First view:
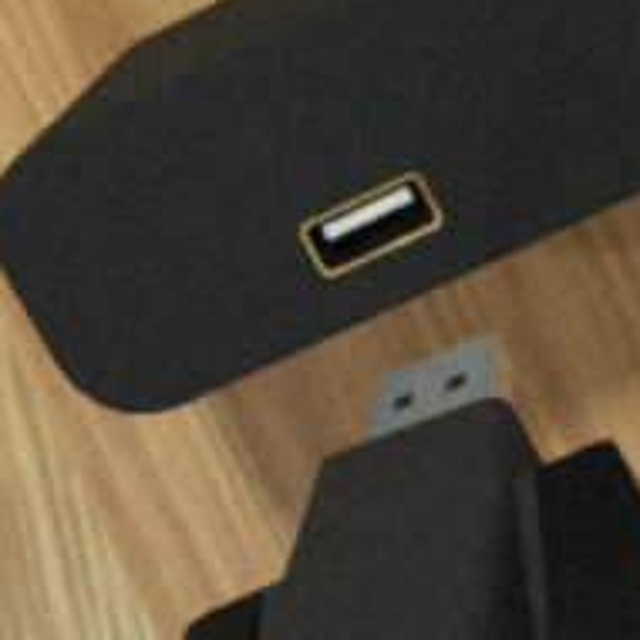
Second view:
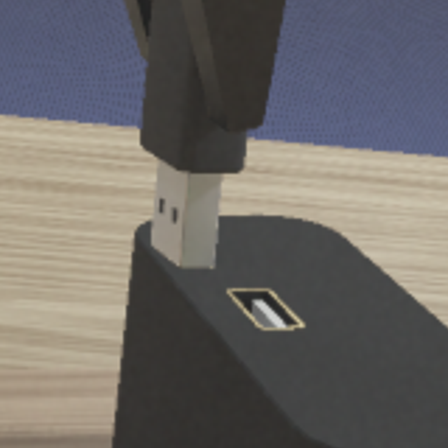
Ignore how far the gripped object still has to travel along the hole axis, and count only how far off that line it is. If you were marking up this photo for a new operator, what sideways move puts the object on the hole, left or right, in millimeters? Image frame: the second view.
Right, 11.0 mm

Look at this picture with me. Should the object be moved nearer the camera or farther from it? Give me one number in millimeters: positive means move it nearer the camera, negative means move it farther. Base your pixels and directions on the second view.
-6.8 mm

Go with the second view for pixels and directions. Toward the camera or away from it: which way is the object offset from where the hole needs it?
Toward

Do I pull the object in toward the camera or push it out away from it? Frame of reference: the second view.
Push it out away from the camera, 6.8 mm.

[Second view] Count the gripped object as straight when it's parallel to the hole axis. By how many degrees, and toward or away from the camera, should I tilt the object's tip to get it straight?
6 degrees, away from the camera.

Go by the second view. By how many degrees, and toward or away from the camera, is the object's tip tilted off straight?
6 degrees, toward the camera.

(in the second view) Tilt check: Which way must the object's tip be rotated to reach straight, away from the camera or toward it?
The tip must be rotated 6° away from the camera.
